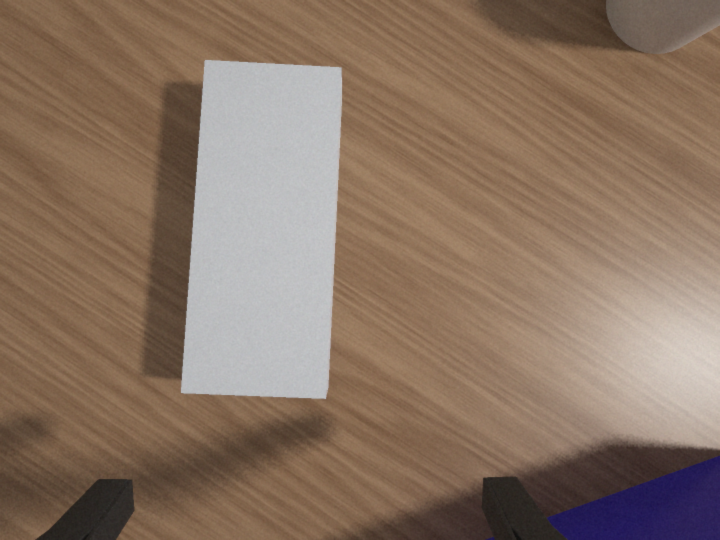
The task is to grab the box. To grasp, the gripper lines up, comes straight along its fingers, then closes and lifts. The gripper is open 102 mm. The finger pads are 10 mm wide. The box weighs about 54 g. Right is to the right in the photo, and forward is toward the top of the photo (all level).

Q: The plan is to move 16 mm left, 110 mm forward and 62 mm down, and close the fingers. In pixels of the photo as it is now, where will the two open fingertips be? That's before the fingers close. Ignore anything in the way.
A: (164, 178) and (403, 181)

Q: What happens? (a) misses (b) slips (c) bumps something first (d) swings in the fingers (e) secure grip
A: e

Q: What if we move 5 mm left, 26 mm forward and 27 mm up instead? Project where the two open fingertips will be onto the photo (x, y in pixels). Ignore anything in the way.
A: (72, 421) and (488, 420)

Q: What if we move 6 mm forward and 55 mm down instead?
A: (189, 432) and (446, 431)

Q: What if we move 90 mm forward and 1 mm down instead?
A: (145, 190) and (475, 193)

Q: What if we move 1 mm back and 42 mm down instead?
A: (179, 458) and (452, 457)
